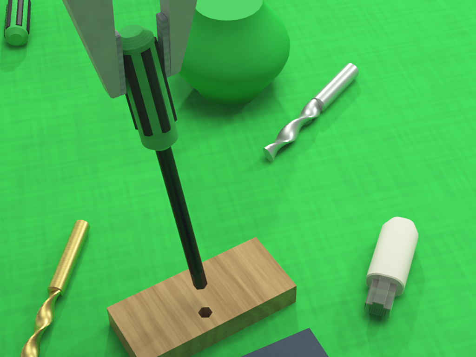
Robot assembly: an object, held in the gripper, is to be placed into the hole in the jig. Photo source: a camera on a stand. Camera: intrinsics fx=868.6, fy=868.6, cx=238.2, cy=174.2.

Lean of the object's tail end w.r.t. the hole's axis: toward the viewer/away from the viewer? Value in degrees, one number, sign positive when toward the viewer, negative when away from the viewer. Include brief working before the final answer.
Tip at (200, 285)
50 mm back along its center line: (177, 201)
If it were straight, that would be at (194, 206)
The difference has a component of 7.3 px away from the viewer
At about 1.82 px/mm, that's 7.3 / 1.82 = 4.0 mm
Its tail end leans asin(4.0 / 50) = 5° that way, so its tip points toward the viewer
Final answer: -5
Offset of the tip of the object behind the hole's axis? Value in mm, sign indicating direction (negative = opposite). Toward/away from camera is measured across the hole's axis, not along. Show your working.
Tip at (200, 285), hole at (205, 312)
Gap along the axis ≈ 12.0 mm
Pushed straight in, it lands at (201, 302)
Its miss has a component of 10.6 px away from the viewer
Scale that way ≈ 1.82 px/mm
Offset = 10.6 / 1.82 = 5.8 mm
Final answer: 5.8
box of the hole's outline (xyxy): [198, 307, 212, 317]
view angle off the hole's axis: 37 degrees
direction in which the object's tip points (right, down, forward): [0.16, 0.75, 0.64]
